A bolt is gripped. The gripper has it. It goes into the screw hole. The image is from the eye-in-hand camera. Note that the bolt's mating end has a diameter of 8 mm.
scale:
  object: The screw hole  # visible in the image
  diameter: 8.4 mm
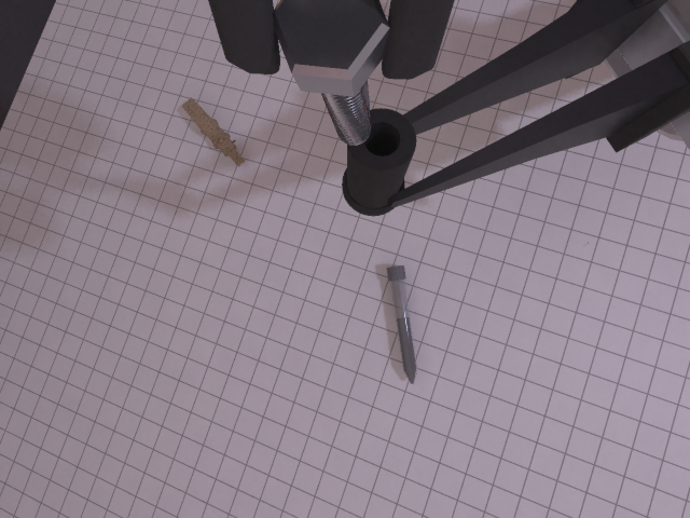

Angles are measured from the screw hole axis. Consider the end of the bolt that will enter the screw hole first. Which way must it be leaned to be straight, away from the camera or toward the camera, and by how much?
Toward the camera, 14°
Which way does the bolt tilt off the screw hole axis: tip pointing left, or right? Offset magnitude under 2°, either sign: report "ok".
Right
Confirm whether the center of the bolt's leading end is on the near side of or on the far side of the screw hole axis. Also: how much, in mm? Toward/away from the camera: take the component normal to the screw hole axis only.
1 mm to the far side
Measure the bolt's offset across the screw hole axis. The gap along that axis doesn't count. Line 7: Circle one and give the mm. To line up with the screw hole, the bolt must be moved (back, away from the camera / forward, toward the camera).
Forward, toward the camera, 1 mm
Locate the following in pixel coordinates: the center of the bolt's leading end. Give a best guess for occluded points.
(354,128)
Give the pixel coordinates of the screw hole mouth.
(382,139)
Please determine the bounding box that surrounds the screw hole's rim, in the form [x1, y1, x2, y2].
[363, 122, 400, 156]
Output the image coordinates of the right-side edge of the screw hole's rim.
(400,141)
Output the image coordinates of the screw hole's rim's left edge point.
(363,137)
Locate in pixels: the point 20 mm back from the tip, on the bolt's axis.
(345,91)
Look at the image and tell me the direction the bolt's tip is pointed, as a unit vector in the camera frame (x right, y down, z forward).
[0.10, -0.07, 0.99]
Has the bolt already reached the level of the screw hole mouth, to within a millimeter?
Yes
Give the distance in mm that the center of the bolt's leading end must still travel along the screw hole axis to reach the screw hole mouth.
1 mm
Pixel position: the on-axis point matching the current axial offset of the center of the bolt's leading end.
(382,136)
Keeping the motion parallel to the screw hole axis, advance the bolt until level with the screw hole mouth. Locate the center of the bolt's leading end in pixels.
(354,131)
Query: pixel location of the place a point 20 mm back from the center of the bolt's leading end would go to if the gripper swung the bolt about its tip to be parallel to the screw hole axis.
(356,65)
